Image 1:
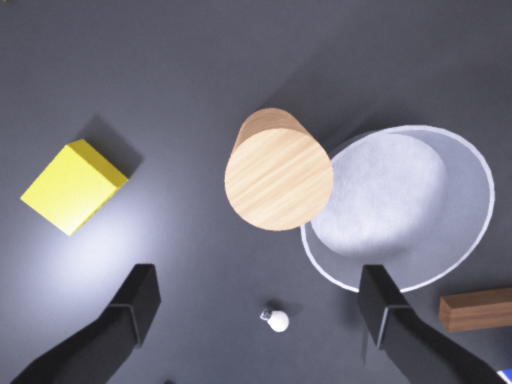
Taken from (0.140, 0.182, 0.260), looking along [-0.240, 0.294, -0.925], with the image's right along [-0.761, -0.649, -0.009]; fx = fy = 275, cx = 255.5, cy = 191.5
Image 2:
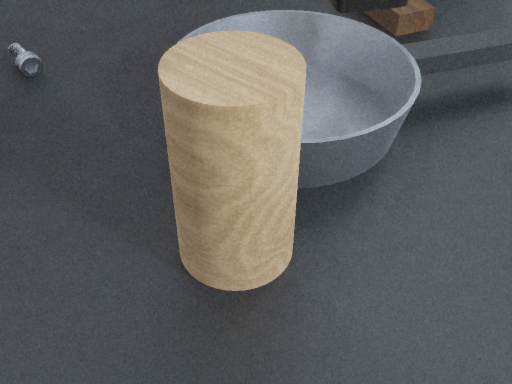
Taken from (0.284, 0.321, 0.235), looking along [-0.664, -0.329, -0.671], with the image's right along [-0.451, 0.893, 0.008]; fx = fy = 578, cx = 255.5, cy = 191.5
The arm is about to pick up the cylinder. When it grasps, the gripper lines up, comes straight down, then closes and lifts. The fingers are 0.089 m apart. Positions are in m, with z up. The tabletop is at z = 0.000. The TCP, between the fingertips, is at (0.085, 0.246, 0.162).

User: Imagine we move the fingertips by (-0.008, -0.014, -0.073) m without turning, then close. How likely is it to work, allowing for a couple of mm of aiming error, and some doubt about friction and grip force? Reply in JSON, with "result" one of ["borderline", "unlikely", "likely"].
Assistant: {"result": "borderline"}

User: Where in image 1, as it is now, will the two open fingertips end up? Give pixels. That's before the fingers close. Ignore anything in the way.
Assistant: (215, 204) and (346, 204)

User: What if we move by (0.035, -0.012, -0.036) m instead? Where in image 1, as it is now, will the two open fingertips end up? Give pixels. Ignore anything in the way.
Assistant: (138, 187) and (308, 187)

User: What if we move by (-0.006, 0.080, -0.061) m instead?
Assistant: (133, 296) and (253, 296)
